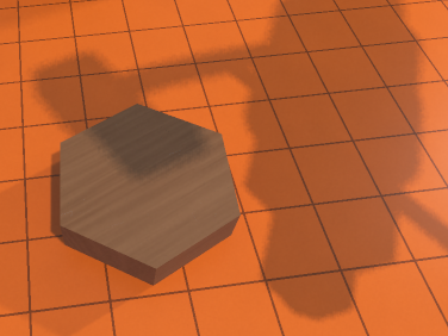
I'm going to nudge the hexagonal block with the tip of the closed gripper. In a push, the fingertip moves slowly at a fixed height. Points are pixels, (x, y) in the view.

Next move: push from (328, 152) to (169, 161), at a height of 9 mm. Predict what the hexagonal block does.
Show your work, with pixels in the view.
In the view, it goes mostly left.
The center of mass is at (144, 188).
The push's line passes above the center of mass.
Pushing left, above the center of mass, turns it counterclockwise.
Answer: It slides, and turns counterclockwise by about 25° (seen from above).
